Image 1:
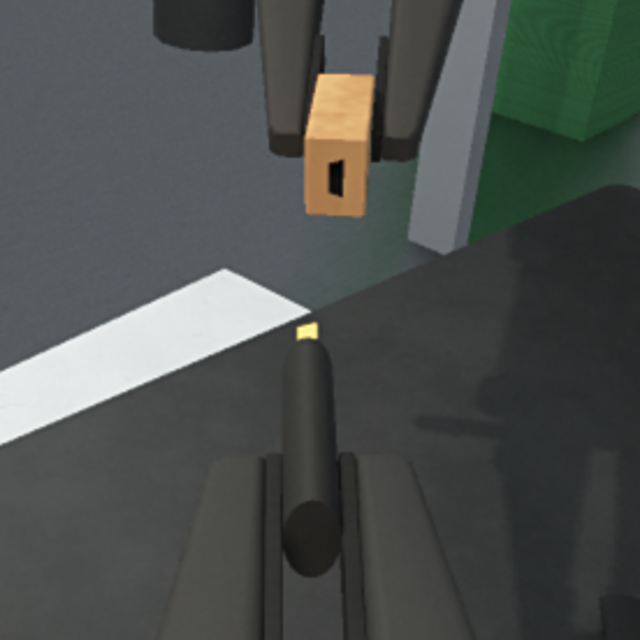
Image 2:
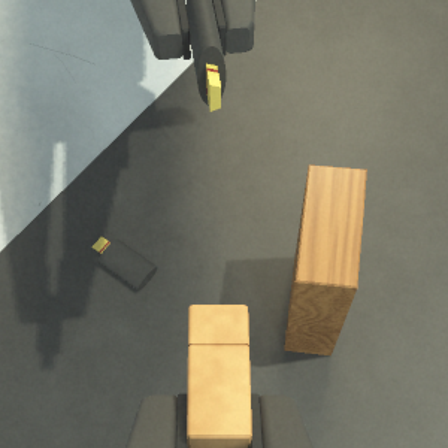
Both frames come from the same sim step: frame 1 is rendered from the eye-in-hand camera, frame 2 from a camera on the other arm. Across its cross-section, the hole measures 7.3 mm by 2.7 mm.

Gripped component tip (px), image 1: (306, 342)
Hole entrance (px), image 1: (335, 178)
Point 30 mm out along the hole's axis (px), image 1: (319, 283)
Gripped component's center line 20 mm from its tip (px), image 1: (309, 464)
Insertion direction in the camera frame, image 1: [0.10, -0.68, 0.72]
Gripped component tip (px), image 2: (215, 98)
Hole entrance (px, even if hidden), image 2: (217, 324)
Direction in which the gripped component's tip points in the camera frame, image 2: [0.12, 0.87, -0.48]
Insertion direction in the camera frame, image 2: [0.00, 0.91, -0.40]
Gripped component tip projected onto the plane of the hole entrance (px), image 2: (217, 310)
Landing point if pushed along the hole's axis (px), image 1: (337, 149)
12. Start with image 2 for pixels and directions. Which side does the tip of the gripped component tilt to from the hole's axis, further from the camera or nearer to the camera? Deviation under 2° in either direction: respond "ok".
Nearer
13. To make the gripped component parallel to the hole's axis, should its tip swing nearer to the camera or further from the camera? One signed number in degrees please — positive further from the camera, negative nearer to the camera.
4.8
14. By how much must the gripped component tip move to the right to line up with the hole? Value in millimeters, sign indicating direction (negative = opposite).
0.0
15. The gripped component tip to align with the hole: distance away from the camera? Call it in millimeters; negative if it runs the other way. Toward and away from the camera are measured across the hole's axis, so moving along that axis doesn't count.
5.3
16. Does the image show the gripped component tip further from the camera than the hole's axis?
No
